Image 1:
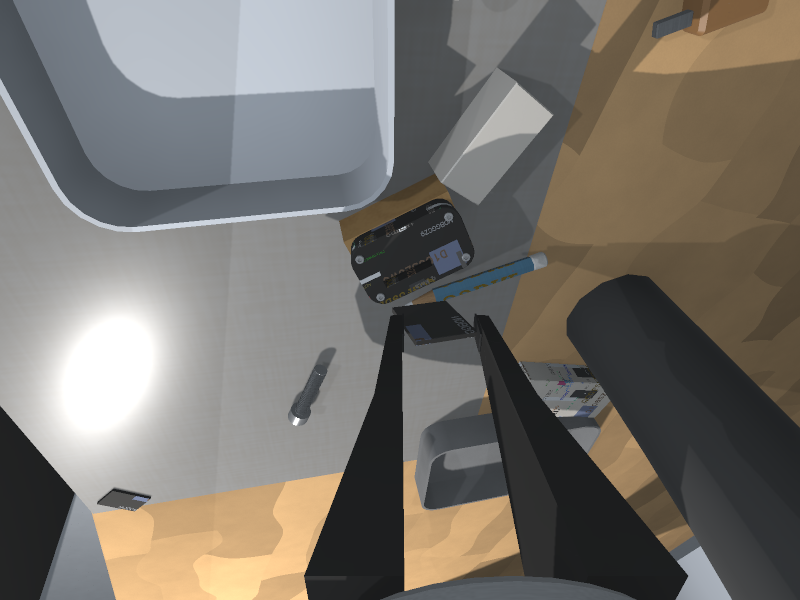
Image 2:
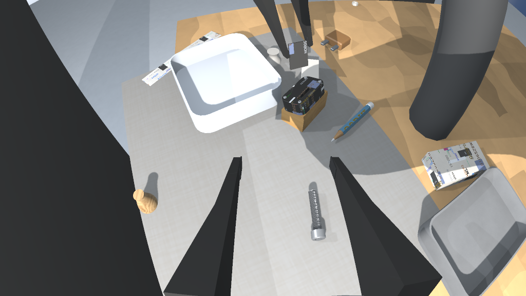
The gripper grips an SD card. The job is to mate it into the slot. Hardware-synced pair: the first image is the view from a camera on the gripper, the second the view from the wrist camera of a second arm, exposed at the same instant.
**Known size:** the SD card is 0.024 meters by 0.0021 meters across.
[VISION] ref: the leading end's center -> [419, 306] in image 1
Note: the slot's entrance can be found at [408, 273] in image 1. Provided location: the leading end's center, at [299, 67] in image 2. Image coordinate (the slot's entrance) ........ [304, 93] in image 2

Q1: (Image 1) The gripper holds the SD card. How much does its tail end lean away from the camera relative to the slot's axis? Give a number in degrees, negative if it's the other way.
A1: -1
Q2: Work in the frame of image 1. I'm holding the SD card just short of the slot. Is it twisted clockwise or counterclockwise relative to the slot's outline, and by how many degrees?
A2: Clockwise, 25 degrees.
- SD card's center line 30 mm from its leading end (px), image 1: [445, 336]
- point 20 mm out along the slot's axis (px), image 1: [413, 290]
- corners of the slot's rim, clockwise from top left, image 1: [383, 281], [429, 259], [432, 265], [386, 287]
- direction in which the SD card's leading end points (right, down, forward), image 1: [-0.28, -0.36, 0.89]
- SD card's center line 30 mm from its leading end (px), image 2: [297, 43]
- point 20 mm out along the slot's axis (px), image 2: [301, 80]
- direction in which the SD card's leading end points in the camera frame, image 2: [0.11, 0.78, 0.62]
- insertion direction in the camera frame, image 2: [0.25, 0.66, 0.71]
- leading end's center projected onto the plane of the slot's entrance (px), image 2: [304, 92]
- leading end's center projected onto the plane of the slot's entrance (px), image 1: [408, 271]
